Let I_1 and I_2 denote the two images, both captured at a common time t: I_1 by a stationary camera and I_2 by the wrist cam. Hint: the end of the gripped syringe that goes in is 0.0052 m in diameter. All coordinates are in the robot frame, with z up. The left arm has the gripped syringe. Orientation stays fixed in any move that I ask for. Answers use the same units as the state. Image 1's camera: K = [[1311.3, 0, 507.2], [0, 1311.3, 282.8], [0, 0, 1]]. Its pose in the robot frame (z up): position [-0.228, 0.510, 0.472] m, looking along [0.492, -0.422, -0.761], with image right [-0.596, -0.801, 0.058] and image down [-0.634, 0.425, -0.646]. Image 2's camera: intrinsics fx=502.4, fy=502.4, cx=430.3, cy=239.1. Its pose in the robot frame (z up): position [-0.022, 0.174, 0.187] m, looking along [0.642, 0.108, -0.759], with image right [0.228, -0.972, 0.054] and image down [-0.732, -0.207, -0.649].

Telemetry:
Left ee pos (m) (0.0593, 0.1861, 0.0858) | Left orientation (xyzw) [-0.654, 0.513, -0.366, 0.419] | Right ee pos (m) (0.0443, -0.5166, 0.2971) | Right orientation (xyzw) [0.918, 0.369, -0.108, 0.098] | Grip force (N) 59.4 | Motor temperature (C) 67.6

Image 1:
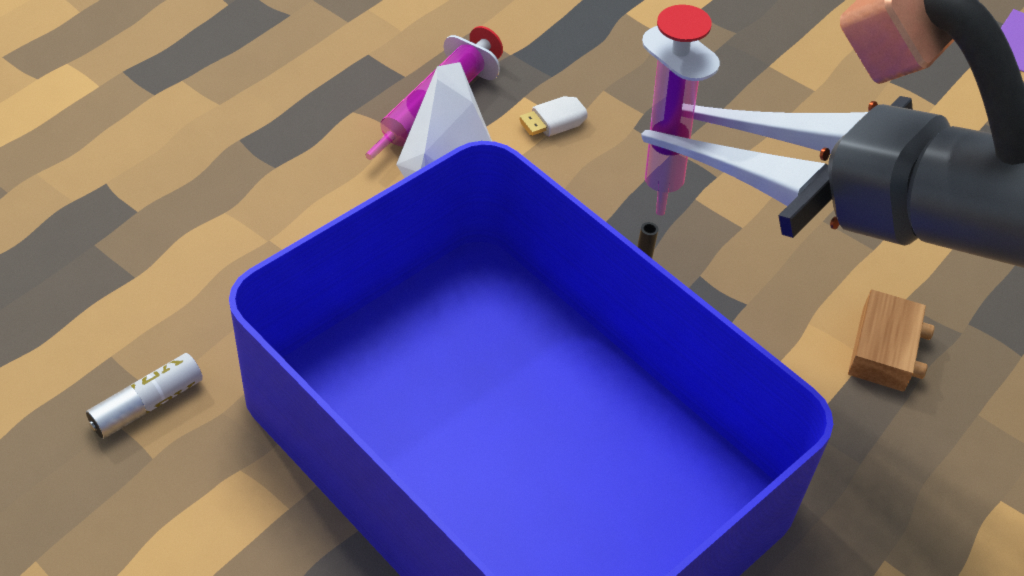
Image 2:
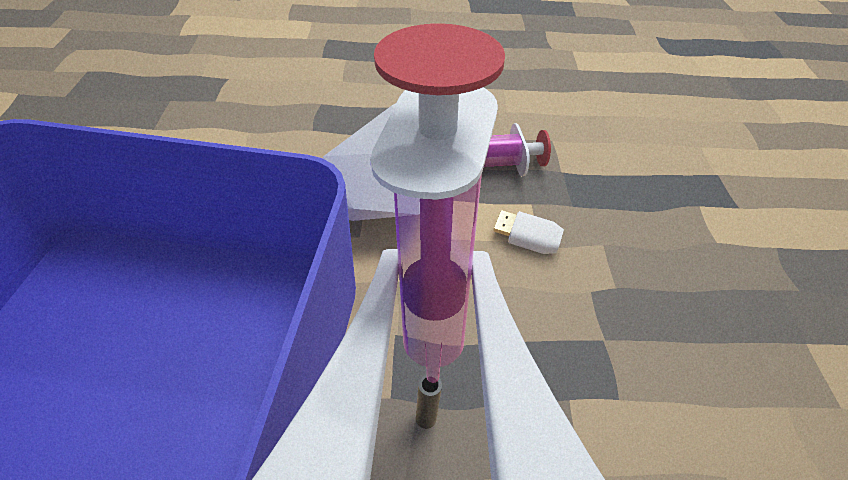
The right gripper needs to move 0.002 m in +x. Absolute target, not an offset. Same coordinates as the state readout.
(0.0463, -0.5166, 0.2971)
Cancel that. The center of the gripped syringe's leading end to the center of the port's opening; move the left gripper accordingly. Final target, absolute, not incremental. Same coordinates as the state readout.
(0.0628, 0.1871, 0.0721)
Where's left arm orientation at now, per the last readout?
[-0.654, 0.513, -0.366, 0.419]
